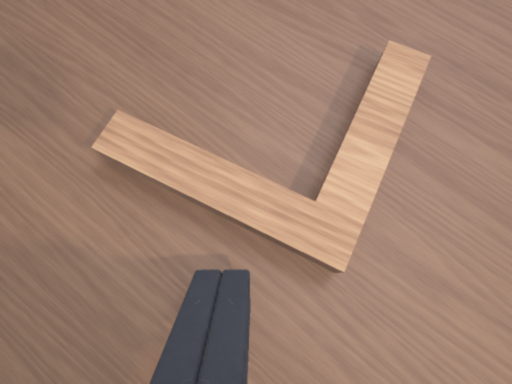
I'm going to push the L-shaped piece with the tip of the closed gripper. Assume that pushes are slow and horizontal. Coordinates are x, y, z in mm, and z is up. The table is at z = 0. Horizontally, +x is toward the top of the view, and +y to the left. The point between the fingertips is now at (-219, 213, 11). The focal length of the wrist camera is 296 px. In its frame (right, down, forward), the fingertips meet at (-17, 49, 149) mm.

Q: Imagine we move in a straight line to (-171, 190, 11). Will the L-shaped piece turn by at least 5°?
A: No
